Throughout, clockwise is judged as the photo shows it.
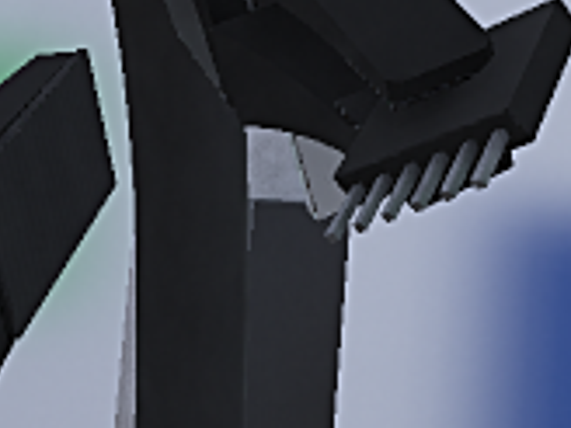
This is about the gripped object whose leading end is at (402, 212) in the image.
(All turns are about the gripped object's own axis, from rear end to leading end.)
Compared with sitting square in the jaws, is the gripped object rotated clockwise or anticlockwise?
anticlockwise
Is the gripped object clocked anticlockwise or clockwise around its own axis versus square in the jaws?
anticlockwise
